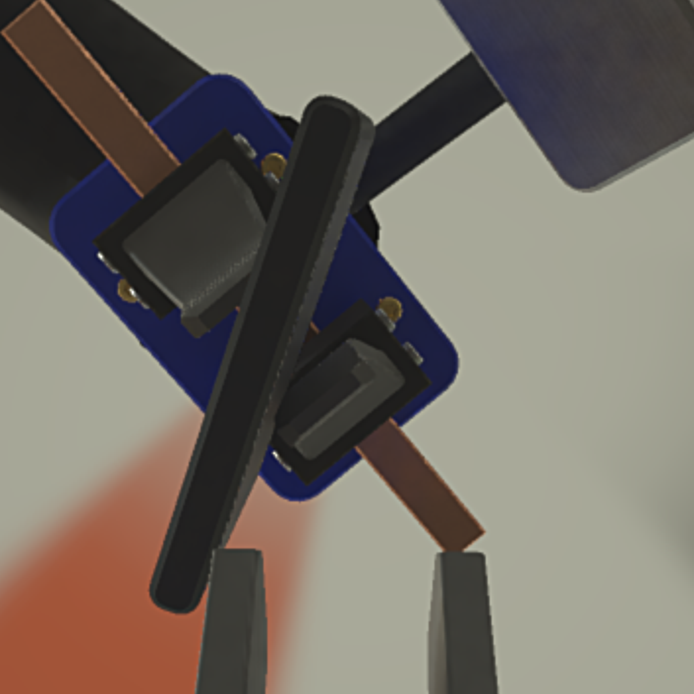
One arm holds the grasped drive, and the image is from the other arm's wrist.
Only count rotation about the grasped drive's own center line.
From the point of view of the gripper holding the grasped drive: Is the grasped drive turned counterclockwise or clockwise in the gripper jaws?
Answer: Clockwise

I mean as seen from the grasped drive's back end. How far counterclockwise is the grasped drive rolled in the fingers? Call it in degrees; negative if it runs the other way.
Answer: -32.0

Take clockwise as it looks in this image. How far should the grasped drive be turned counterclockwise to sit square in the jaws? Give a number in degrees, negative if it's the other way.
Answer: -32.0

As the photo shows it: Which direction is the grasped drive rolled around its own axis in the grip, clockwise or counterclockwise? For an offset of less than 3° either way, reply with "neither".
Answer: Counterclockwise
